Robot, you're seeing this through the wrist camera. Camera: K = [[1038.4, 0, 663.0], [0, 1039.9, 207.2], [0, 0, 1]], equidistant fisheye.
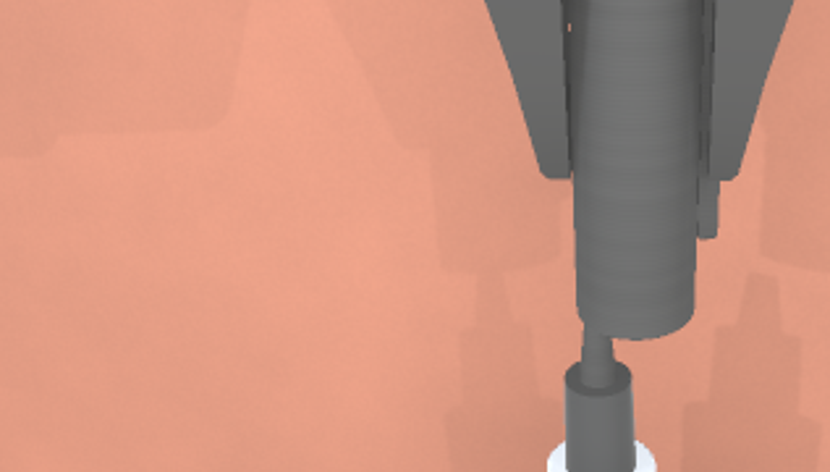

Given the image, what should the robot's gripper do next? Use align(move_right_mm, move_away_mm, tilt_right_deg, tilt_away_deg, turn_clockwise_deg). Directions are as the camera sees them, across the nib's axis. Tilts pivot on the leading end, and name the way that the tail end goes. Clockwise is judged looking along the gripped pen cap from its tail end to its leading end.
align(-5.0, 4.7, 0, 0, 0)

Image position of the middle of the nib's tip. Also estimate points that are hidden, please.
[596, 313]

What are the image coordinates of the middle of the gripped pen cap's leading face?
[635, 308]

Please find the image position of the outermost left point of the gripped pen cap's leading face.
[576, 309]

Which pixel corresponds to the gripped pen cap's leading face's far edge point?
[634, 279]

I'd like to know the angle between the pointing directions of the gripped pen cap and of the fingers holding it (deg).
9 deg

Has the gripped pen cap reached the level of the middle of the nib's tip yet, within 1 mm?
no

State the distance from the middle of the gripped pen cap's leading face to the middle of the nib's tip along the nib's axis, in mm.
3.5 mm

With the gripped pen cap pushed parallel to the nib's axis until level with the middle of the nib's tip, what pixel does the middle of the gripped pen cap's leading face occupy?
[635, 332]

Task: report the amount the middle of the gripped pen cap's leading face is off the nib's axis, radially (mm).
6.9 mm
